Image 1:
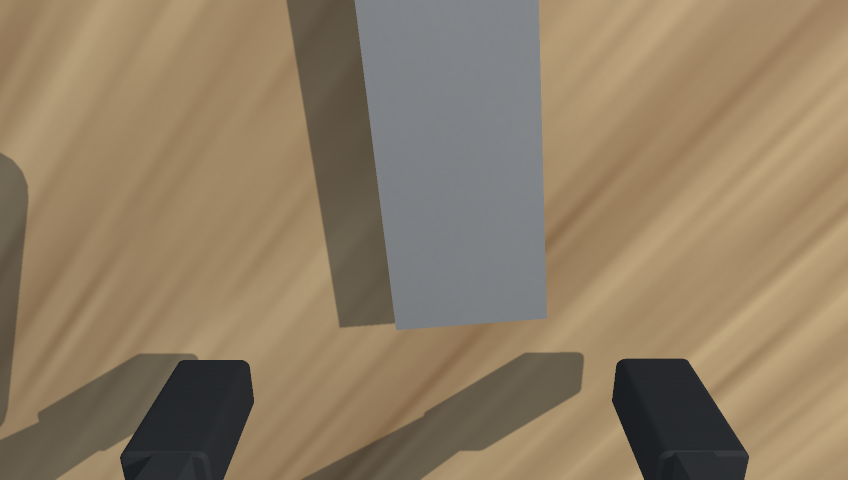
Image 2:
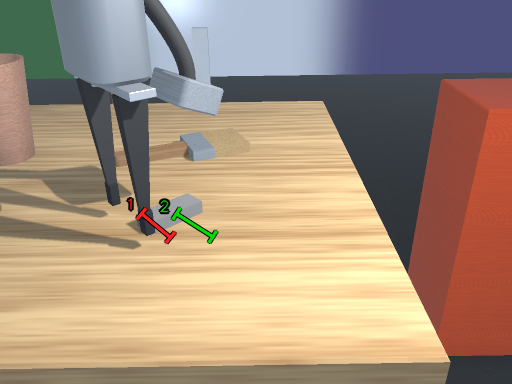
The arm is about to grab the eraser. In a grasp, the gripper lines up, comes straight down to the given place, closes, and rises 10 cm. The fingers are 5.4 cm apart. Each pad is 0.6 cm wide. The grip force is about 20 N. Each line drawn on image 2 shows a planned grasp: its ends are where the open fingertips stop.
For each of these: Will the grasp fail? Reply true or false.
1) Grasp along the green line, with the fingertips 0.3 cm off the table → true
